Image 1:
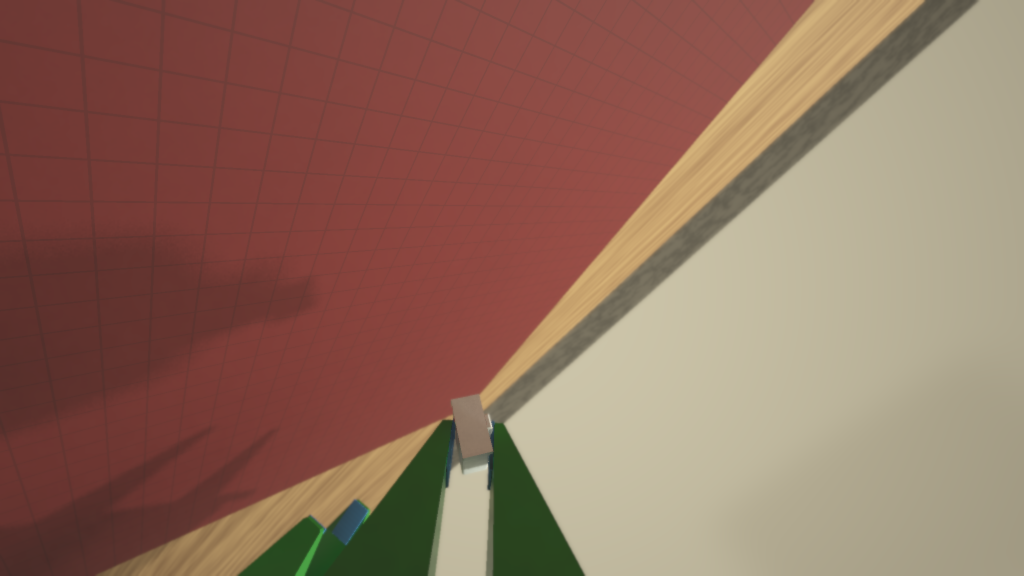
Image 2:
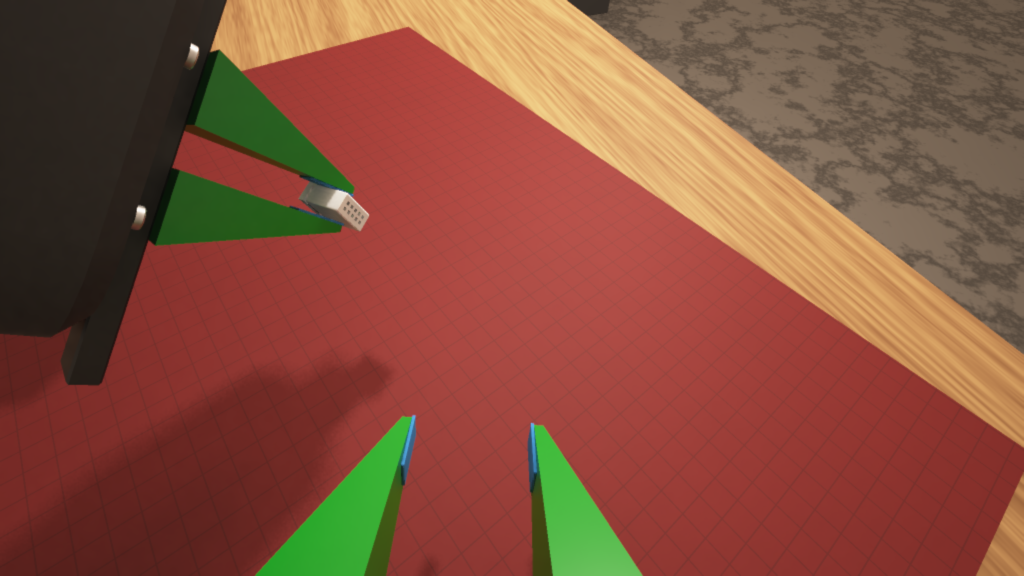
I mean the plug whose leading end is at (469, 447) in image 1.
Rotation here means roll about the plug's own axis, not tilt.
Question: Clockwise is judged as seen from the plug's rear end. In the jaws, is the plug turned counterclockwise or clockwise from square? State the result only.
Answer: Counterclockwise
